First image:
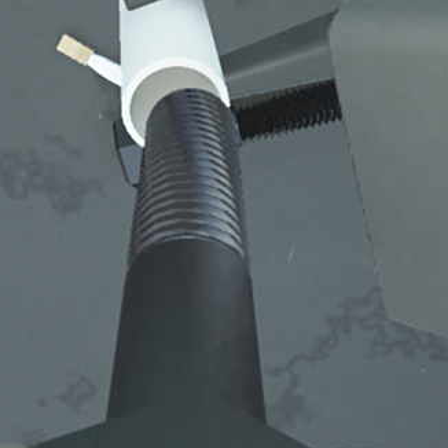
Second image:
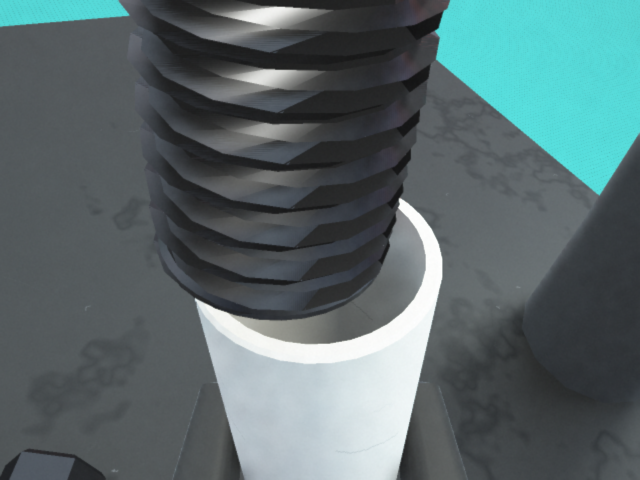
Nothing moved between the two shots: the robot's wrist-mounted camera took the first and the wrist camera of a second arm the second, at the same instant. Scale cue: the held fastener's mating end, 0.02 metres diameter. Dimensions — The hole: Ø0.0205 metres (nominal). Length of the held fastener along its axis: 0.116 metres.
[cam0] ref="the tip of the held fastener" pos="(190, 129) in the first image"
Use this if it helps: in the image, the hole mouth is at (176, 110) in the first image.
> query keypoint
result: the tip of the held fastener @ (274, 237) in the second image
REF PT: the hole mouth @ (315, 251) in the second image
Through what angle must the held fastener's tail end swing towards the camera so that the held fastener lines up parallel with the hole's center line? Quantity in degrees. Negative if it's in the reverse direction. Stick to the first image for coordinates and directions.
-5.5
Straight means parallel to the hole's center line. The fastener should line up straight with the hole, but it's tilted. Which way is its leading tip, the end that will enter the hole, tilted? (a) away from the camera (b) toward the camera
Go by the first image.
a
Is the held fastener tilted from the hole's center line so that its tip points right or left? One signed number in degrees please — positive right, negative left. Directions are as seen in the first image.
+4.3
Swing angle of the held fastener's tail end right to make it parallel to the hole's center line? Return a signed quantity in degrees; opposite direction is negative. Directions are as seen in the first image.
+4.3
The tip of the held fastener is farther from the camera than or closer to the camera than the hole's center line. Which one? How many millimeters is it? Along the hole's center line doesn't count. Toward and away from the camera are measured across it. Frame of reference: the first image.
Farther, 3 mm
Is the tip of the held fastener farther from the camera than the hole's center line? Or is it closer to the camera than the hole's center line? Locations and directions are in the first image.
Farther
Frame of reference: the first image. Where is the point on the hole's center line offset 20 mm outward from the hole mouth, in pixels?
(182, 156)
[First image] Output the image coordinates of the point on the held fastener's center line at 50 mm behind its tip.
(188, 253)
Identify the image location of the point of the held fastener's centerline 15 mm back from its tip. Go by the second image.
(283, 74)
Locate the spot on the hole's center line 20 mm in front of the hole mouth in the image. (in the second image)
(311, 50)
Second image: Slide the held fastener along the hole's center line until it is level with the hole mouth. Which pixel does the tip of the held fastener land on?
(277, 267)
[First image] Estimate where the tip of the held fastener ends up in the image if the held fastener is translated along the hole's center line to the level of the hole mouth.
(189, 120)
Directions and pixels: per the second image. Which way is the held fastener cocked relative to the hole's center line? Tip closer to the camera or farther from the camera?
Closer
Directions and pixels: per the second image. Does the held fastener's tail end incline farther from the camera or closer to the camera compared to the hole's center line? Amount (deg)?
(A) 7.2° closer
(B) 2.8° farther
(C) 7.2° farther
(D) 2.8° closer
B
